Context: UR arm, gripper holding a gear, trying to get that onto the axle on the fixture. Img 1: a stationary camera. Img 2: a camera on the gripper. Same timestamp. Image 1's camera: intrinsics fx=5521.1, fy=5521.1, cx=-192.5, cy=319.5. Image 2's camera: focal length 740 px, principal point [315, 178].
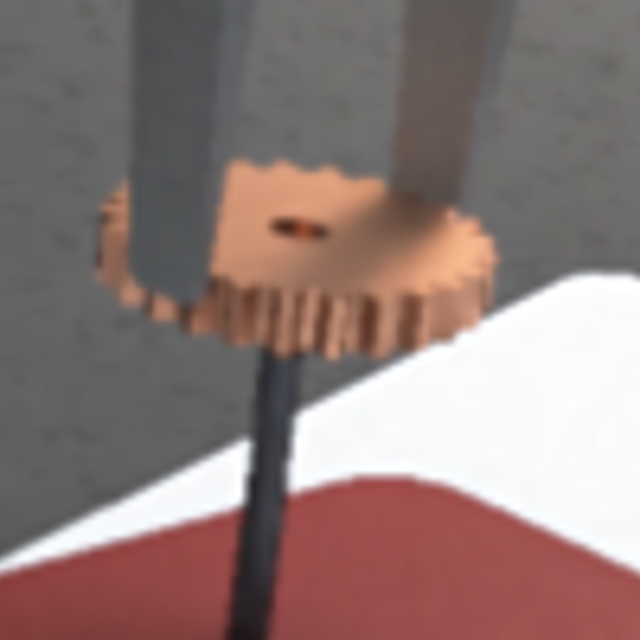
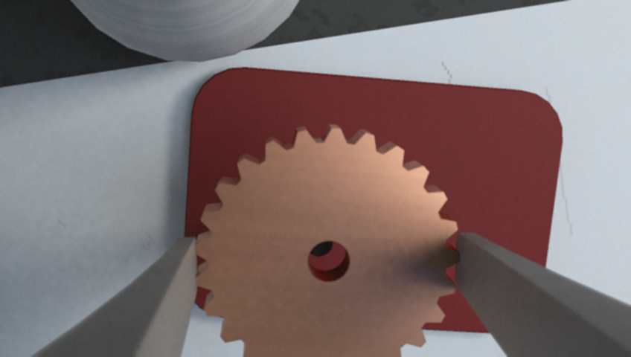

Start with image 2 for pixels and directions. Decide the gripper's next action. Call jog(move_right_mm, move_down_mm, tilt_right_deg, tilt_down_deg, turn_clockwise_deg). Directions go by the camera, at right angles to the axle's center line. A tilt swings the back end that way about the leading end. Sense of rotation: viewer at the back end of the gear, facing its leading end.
jog(-0.6, 0.4, 0, 0, 0)
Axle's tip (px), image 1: [283, 349]
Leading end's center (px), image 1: [291, 286]
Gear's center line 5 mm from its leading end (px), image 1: [296, 246]
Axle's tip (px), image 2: [319, 242]
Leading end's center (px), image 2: [325, 250]
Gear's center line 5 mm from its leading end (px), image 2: [327, 258]
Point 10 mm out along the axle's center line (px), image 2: [323, 256]
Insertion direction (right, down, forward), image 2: [-0.07, -0.16, 0.99]
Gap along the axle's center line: 0.77 cm
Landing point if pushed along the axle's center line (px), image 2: [322, 240]
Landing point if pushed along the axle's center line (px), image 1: [283, 347]
